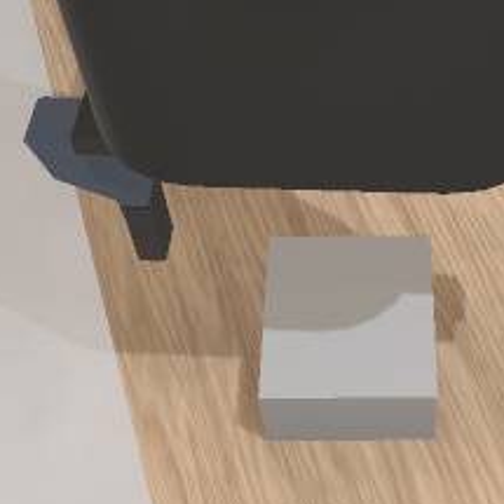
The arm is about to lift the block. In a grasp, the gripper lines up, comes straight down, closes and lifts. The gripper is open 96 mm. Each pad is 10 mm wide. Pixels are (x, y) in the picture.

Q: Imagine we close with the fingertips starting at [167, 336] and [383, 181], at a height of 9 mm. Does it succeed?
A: No
